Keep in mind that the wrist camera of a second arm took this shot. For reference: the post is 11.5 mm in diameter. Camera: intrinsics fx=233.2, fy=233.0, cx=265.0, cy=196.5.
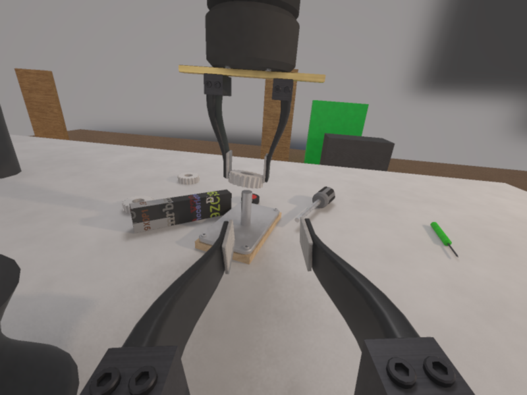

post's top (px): (246, 191)
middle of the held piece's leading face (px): (245, 183)
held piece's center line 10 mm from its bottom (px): (247, 174)
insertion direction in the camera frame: [-0.07, 0.92, 0.39]
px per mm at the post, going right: 0.9
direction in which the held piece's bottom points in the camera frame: [-0.19, 0.95, 0.24]
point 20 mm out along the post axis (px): (247, 174)
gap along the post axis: 8.8 mm
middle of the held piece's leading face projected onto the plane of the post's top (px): (245, 191)
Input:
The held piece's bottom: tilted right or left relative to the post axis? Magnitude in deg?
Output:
7 degrees left
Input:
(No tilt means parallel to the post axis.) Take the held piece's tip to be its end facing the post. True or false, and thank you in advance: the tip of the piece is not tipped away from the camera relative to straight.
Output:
True
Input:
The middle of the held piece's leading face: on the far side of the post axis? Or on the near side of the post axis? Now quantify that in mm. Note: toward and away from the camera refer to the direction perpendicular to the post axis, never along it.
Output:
Hard to tell from this view: somewhere between 7.0 mm to the near side and 6.0 mm to the far side. I'd look again from closer, or from another side.
